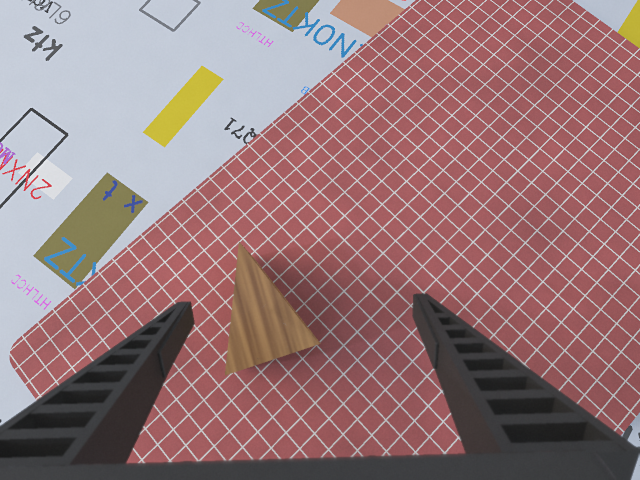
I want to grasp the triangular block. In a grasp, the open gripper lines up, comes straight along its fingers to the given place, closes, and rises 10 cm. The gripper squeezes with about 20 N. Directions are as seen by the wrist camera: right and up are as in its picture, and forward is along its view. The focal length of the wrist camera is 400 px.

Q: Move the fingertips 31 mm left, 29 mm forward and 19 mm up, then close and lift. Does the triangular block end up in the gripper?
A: No

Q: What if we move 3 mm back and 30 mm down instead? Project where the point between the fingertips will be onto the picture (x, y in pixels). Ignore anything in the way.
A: (302, 388)

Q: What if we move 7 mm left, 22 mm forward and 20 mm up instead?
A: (288, 254)
